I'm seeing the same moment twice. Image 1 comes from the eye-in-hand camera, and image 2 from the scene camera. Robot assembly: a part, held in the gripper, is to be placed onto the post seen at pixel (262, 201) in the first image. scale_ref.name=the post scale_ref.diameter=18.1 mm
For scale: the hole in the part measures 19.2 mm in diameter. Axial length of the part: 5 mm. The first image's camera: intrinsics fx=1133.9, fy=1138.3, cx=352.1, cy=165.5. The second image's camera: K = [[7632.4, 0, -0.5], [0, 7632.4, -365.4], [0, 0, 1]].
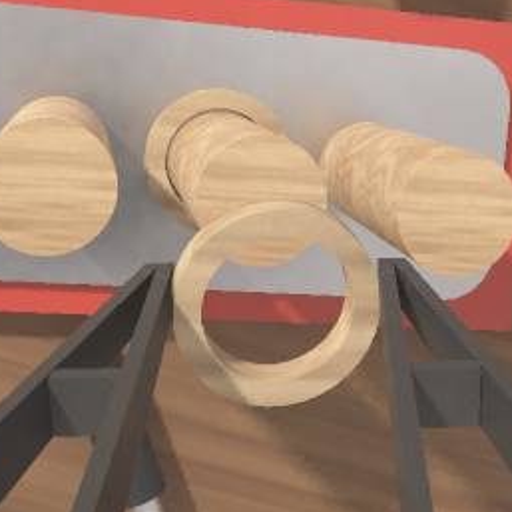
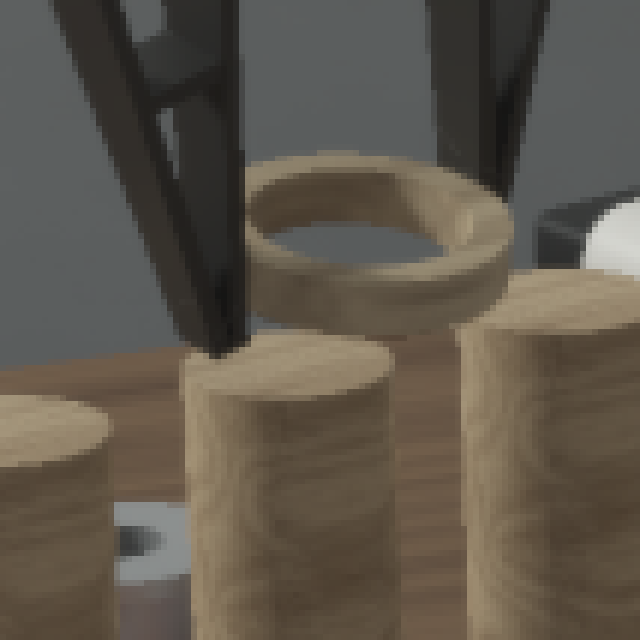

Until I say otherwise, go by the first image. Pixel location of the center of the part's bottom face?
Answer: (272, 294)
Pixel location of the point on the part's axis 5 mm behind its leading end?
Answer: (278, 309)
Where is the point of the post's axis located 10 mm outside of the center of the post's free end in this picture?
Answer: (273, 212)
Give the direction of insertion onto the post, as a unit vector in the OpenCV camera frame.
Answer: [-0.23, -0.11, 0.97]
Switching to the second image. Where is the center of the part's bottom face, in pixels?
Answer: (355, 272)
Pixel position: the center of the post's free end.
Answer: (287, 364)
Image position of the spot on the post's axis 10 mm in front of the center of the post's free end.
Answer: (283, 253)
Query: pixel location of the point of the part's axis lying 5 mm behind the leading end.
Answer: (359, 218)
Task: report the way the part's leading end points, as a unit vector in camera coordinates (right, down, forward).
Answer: [-0.04, 0.94, 0.35]
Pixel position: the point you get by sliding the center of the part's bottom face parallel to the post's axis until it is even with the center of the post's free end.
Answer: (360, 394)
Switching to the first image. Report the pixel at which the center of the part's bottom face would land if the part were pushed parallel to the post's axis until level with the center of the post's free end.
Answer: (259, 277)
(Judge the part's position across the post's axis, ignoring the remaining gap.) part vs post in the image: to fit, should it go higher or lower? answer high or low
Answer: high
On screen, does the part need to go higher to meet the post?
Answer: Yes
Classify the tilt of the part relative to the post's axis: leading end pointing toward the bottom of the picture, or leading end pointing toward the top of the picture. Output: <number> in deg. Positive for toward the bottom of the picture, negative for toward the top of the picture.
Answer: -9
